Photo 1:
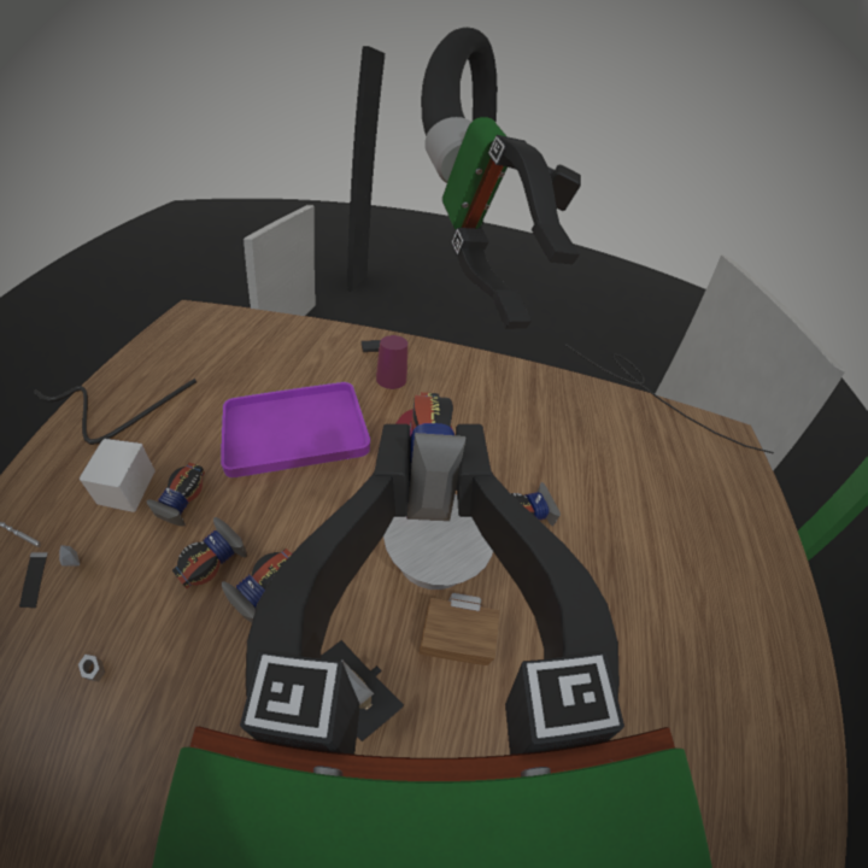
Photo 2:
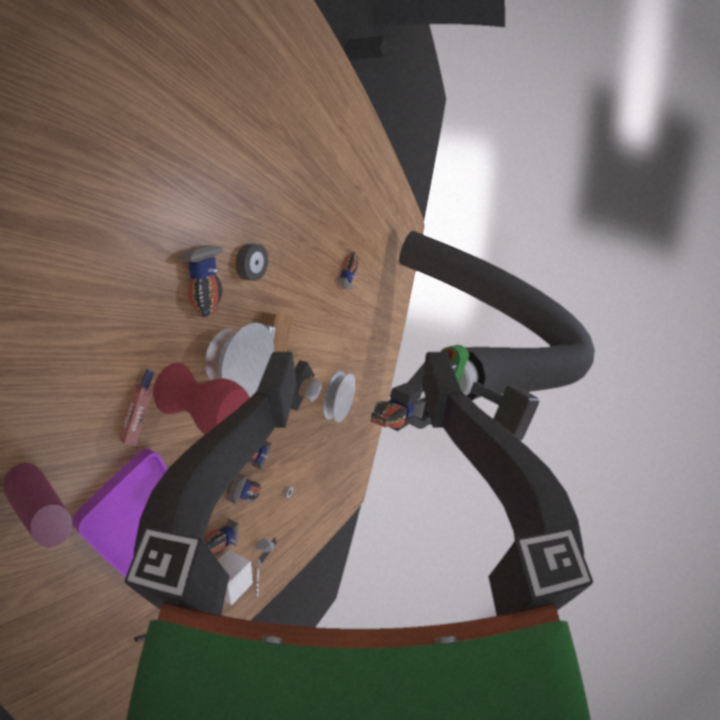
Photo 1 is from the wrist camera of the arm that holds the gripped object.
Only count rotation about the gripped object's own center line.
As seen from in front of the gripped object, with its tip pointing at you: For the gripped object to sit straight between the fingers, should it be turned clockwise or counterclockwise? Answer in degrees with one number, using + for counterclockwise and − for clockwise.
-7
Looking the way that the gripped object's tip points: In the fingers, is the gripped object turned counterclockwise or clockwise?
Clockwise
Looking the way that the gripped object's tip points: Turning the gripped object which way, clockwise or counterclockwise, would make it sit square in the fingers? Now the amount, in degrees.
Counterclockwise, 7°
